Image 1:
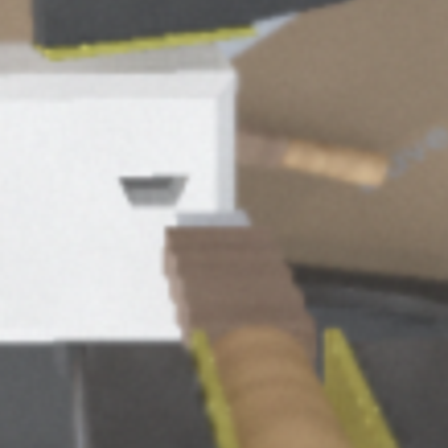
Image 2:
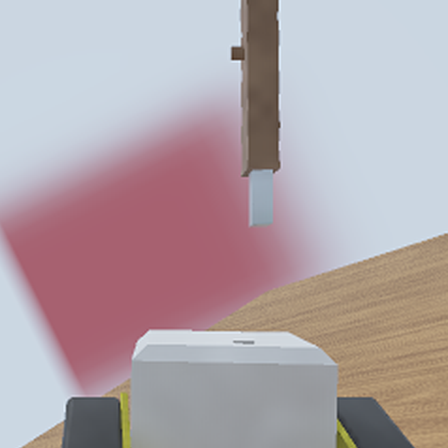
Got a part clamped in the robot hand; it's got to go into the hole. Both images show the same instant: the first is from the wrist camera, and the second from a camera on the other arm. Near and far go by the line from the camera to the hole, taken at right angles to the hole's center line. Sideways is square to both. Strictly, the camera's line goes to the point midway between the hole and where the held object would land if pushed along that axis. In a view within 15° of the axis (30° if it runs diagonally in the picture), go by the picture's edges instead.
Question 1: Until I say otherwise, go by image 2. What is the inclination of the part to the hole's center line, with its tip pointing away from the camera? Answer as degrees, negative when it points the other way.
-1
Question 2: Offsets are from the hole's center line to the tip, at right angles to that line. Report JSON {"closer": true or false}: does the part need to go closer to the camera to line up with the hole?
{"closer": false}
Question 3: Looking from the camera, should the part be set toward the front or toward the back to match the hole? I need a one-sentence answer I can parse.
It should be set toward the back.
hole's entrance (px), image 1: (153, 191)
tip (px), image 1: (208, 224)
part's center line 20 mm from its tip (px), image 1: (239, 314)
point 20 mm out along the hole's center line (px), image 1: (178, 262)
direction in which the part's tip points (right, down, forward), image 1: [-0.01, -0.24, 0.97]
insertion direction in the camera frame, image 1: [-0.02, -0.21, 0.98]
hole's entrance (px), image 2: (245, 342)
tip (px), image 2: (260, 225)
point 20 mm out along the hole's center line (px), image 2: (247, 180)
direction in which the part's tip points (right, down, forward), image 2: [0.01, 1.00, -0.01]
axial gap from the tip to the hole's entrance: 14.3 mm
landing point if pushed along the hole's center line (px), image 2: (258, 344)
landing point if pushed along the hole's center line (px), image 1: (188, 176)
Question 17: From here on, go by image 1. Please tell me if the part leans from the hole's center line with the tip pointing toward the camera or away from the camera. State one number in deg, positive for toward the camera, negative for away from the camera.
+1
